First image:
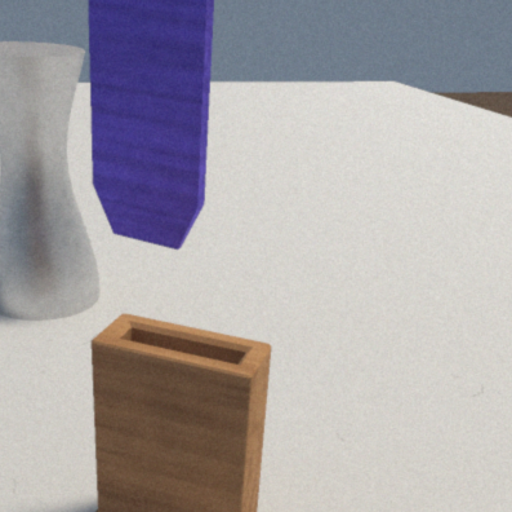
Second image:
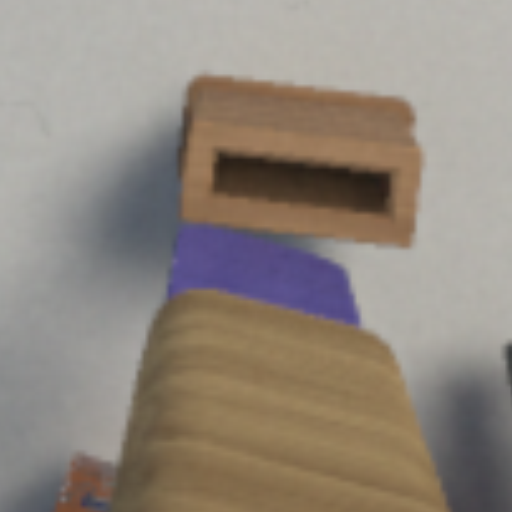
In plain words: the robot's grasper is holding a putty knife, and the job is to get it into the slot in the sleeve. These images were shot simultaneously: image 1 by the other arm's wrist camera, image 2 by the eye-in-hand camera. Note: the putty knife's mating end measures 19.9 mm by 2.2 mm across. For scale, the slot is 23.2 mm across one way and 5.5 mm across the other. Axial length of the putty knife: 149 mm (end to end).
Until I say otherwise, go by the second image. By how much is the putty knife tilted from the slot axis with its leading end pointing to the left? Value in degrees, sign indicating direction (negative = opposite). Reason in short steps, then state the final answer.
Leading end at (260, 243)
50 mm back along its center line: (265, 330)
If it were straight, that would be at (260, 333)
The difference has a component of 5.2 px to the right
At about 10.37 px/mm, that's 5.2 / 10.37 = 0.5 mm
Its rear end leans asin(0.5 / 50) = 1° that way, so its leading end points to the left
=> 1
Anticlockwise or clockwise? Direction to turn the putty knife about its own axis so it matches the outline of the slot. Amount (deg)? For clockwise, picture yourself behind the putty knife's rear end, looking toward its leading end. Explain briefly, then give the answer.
Across its leading end, its midline runs from (209, 230) to (310, 256)
Matched to the slot, that would run from (208, 237) to (311, 249)
So it's rolled about 8° clockwise
=> 8° anticlockwise
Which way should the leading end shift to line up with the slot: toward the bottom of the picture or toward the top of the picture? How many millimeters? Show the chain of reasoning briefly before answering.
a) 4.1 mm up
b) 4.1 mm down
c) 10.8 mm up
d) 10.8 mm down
Leading end at (260, 243), slot at (301, 185)
Gap along the axis ≈ 20.2 mm
Pushed straight in, it lands at (260, 216)
Its miss has a component of 31.5 px toward the bottom of the picture
Scale that way ≈ 7.71 px/mm
Offset = 31.5 / 7.71 = 4.1 mm
=> a
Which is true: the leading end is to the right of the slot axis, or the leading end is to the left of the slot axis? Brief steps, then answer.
Leading end at (260, 243), slot at (301, 185)
Gap along the axis ≈ 20.2 mm
Pushed straight in, it lands at (260, 216)
Its miss has a component of 41.1 px to the left
Scale that way ≈ 7.69 px/mm
Offset = 41.1 / 7.69 = 5.3 mm
=> left
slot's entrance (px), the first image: (182, 341)
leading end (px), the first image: (146, 240)
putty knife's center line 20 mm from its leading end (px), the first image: (148, 117)
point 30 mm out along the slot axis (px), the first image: (185, 179)
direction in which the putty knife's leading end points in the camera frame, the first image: [-0.07, 0.89, 0.45]
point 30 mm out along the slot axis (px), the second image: (306, 222)
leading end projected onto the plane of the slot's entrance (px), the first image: (146, 347)
